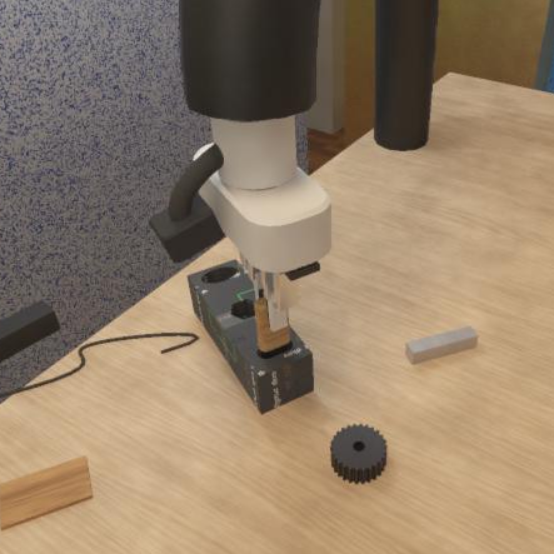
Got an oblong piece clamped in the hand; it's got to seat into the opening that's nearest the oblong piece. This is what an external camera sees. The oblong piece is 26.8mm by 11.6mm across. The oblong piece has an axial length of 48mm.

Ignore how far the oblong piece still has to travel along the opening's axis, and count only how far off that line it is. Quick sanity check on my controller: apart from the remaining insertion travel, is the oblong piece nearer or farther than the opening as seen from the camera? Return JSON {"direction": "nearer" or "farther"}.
{"direction": "farther"}
